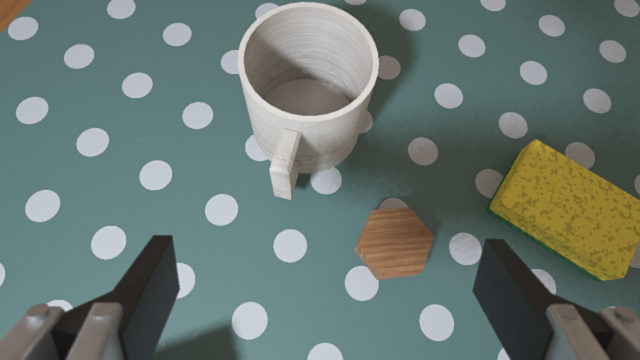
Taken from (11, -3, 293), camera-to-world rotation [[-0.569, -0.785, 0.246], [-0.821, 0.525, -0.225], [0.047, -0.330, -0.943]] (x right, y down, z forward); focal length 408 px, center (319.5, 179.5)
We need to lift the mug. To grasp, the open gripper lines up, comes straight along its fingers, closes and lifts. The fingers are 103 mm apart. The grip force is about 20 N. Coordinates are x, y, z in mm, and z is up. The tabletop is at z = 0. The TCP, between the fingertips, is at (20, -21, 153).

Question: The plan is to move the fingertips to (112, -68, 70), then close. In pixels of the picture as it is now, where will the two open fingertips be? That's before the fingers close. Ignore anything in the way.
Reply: (212, 112) and (380, 116)

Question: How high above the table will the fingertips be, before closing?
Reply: 70 mm

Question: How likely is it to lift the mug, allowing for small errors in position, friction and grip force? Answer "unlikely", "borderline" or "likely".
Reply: borderline

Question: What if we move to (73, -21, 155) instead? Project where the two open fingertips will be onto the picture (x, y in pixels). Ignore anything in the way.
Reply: (104, 140) and (386, 146)

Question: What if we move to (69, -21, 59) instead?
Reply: (181, 215) and (357, 217)

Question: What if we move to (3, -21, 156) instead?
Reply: (198, 307) and (515, 308)

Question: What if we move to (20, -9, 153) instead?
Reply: (142, 285) and (451, 287)
